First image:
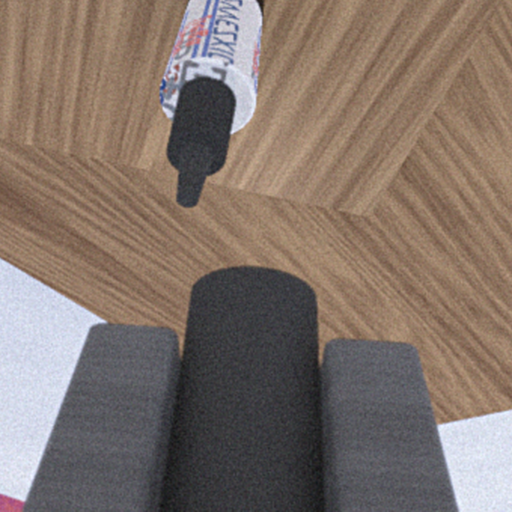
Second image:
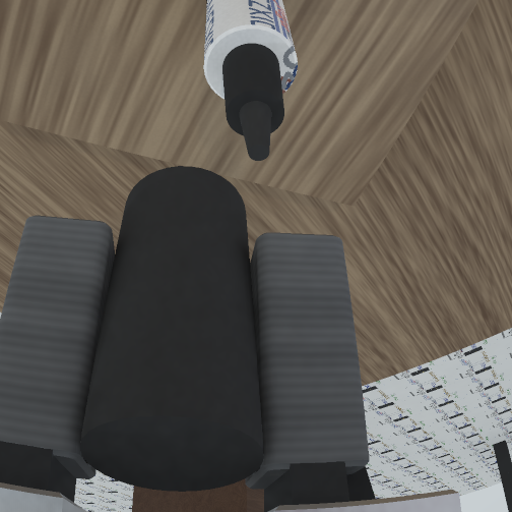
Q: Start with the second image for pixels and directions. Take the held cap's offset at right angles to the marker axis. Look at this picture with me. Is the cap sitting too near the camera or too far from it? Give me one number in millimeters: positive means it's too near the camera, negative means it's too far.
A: +2 mm
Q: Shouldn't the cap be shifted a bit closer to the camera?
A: No
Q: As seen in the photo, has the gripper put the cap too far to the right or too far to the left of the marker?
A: It has put it too far to the left.
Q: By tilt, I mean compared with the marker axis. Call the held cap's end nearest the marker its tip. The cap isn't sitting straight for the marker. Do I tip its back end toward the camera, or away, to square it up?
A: Away
